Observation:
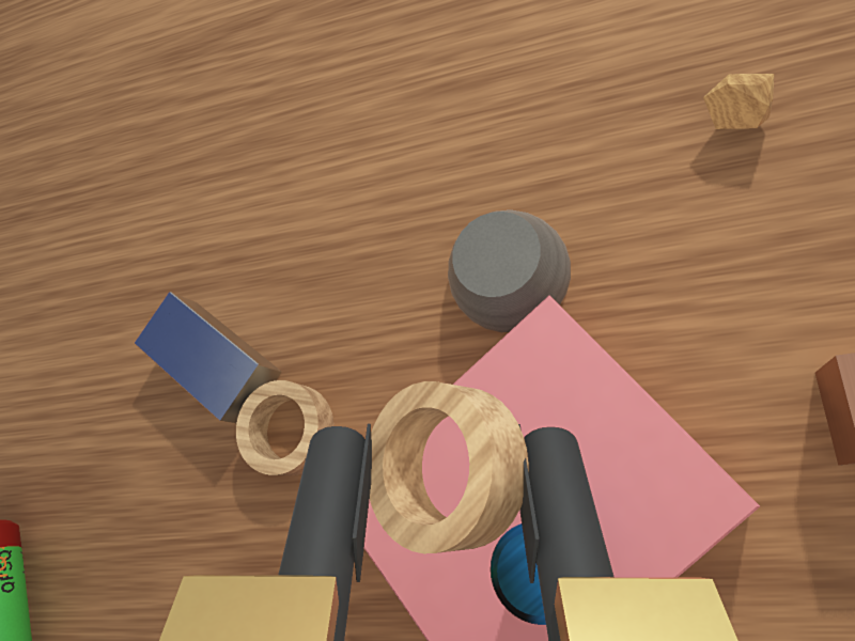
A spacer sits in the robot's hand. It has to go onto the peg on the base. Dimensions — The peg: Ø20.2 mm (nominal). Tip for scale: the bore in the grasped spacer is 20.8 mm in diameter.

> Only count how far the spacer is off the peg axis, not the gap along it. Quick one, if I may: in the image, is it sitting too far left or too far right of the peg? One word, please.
left

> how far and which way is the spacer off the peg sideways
10 mm left

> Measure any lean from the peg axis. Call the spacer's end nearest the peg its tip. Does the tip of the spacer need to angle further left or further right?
Further left

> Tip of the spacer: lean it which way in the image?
Left

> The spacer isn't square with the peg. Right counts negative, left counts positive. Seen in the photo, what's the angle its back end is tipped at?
22°

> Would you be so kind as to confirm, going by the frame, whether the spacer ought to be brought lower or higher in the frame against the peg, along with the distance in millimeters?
Lower, 21 mm

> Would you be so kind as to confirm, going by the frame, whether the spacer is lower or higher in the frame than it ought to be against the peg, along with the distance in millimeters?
Higher, 21 mm
